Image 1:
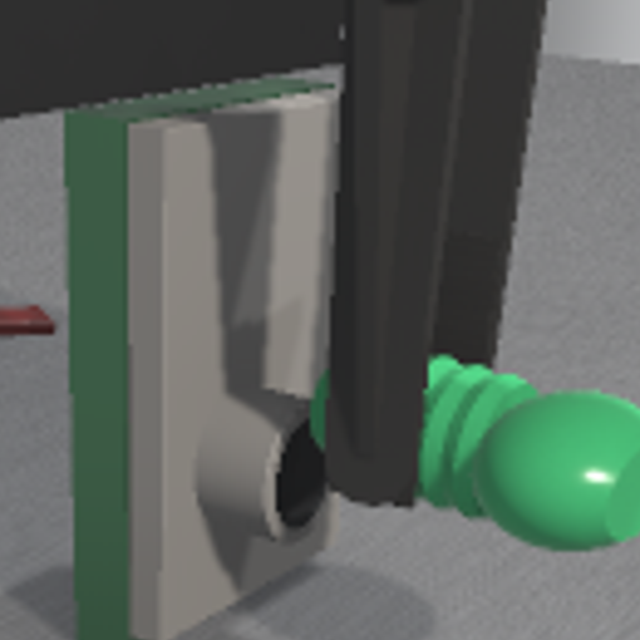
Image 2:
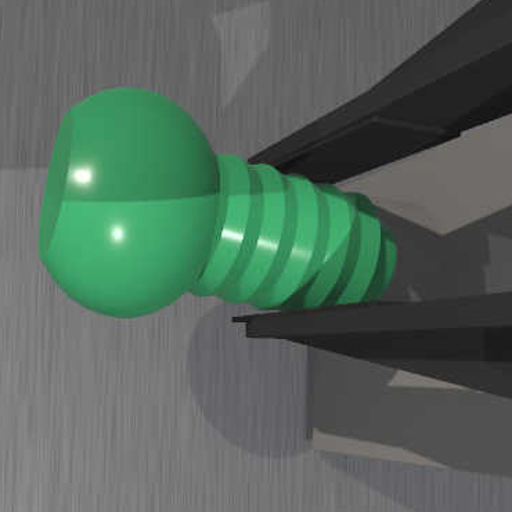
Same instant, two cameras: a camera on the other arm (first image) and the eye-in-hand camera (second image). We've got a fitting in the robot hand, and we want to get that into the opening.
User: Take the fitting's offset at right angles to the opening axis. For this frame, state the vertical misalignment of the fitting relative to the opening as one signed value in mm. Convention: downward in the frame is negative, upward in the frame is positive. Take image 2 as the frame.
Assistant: -1.0 mm

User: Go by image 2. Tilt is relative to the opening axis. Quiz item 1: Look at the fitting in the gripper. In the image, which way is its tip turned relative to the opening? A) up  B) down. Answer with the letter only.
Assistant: B

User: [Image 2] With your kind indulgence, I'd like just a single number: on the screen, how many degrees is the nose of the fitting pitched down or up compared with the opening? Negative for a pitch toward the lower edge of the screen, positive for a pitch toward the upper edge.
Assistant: -6°

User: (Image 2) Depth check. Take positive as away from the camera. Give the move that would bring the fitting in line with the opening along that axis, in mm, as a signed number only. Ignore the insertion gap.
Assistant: +12.1

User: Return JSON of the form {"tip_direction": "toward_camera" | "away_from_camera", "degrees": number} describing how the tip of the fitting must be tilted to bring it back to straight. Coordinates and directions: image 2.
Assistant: {"tip_direction": "away_from_camera", "degrees": 2}

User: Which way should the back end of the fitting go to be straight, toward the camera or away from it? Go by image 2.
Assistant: Toward the camera, by 2°.

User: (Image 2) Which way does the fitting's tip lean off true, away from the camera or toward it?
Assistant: Toward
